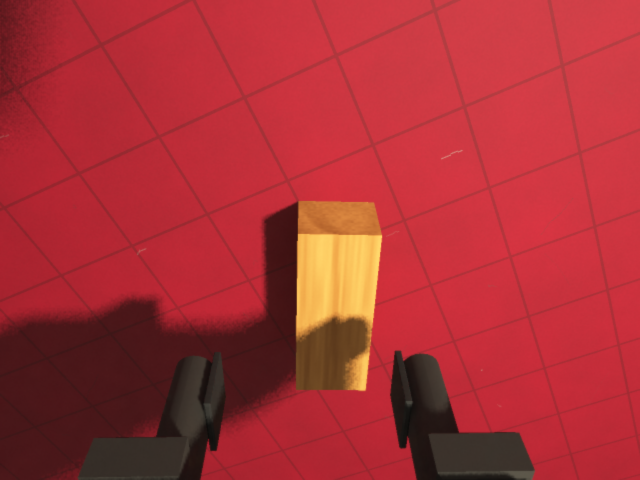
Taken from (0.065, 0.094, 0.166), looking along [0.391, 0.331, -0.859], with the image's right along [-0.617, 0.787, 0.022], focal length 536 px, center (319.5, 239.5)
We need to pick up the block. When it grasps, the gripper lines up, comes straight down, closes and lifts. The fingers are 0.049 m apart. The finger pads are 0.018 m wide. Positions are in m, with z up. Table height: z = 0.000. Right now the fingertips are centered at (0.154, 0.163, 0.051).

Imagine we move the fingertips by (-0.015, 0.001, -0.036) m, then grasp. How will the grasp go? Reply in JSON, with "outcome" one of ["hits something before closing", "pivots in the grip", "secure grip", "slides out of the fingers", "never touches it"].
{"outcome": "secure grip"}

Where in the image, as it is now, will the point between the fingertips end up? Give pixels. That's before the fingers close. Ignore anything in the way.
(336, 273)

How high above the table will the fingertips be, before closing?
0.016 m
